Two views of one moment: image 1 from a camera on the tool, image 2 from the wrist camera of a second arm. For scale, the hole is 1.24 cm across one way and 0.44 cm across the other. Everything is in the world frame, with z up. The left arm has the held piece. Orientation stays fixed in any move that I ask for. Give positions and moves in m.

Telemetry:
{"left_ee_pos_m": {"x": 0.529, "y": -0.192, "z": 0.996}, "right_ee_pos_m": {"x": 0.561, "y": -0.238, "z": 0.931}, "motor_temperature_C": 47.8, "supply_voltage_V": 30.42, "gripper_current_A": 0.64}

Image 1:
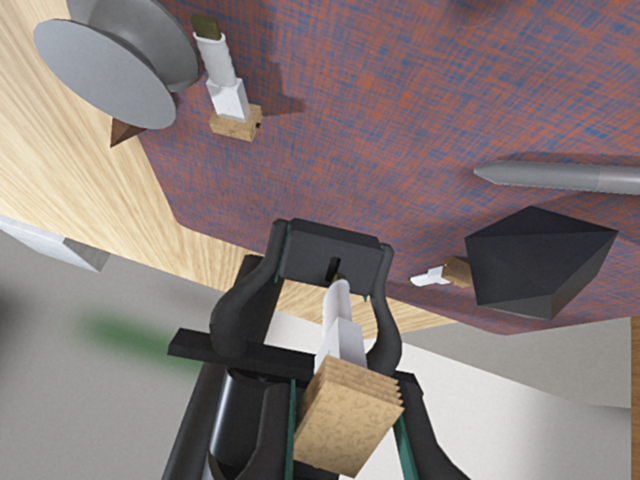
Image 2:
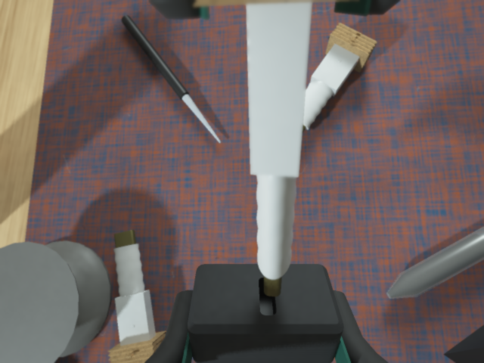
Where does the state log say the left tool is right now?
{"x": 0.529, "y": -0.192, "z": 0.996}
